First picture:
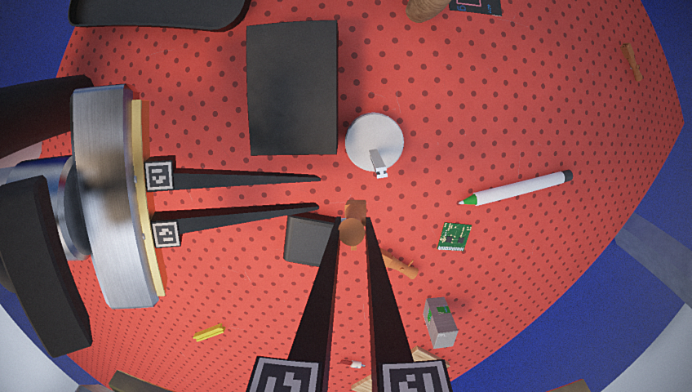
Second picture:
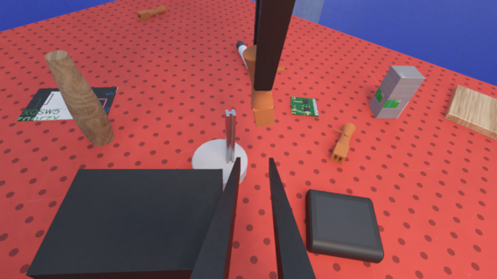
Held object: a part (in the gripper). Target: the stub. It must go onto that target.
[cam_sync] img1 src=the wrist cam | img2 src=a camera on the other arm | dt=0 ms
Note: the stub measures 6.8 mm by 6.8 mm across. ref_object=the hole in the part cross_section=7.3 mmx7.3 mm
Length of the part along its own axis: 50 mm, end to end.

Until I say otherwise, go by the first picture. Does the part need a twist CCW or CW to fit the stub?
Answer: It needs a 7° twist CCW.
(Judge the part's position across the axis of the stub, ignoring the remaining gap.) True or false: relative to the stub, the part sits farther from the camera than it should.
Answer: True
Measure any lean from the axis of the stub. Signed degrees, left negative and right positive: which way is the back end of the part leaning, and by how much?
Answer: -2°
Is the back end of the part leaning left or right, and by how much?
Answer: Left, 2°
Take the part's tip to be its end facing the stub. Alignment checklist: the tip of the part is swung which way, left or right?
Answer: right
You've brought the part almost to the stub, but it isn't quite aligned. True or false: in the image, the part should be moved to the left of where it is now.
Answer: False
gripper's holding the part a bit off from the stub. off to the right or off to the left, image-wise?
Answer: to the left
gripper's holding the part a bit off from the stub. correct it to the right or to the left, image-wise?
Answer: to the right
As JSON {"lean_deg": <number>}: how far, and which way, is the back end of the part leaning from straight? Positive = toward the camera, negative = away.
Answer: {"lean_deg": 12}
